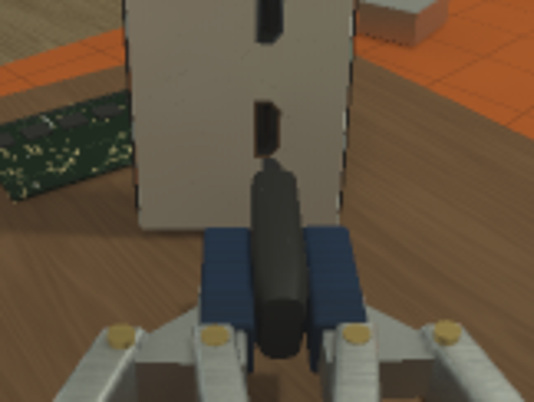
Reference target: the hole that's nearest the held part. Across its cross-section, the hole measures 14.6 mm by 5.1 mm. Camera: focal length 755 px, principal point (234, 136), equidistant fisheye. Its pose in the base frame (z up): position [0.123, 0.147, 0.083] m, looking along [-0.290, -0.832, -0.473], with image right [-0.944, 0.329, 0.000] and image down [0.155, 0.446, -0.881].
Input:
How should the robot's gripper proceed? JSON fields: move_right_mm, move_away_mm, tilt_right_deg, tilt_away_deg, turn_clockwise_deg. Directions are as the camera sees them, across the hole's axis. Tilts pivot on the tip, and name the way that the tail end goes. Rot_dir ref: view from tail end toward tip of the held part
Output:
{"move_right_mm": 0.0, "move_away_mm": 0.2, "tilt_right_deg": 0, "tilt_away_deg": 0, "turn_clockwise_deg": 0}

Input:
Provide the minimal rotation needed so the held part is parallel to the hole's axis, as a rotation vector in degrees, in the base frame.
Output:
[0, 0, 0]

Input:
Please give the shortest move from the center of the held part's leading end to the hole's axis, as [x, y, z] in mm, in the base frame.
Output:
[0.0, 0.0, -0.2]
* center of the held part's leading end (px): (271, 184)
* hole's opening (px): (267, 129)
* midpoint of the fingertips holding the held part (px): (275, 250)
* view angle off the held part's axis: 32 degrees
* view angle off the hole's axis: 28 degrees
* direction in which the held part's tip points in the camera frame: [0.00, -0.47, 0.88]
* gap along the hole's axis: 26.9 mm
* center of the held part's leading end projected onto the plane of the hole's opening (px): (267, 129)
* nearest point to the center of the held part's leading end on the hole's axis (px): (271, 185)
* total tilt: 0 degrees
